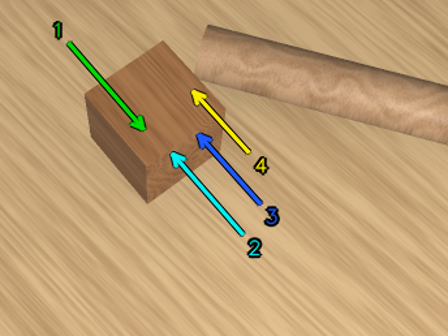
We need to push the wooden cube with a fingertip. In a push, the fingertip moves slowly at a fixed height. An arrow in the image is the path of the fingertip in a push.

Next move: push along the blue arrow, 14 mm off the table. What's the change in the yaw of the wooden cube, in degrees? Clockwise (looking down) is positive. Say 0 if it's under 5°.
-21
